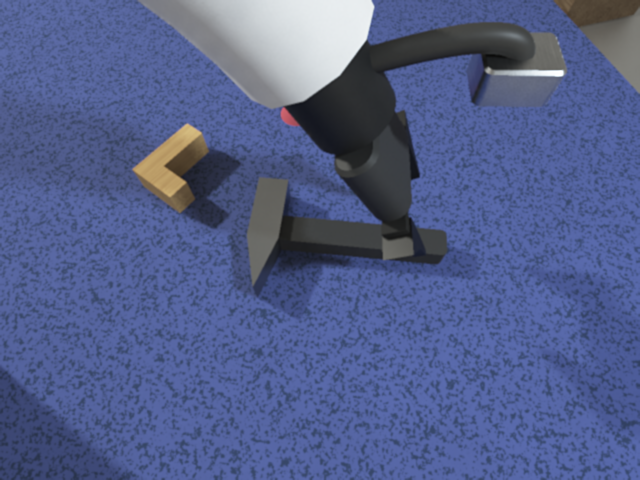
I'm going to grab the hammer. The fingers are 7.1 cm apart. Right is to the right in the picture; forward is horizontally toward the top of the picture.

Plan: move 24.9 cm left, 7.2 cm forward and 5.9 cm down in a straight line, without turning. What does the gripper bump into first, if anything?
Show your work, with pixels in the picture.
Path of the gripper's tip: (418, 213) to (164, 183)
Height above the table: 8.1 cm to 2.2 cm
After 24.4 cm, a finger hits the L-shaped block at (181, 150).
Answer: The L-shaped block
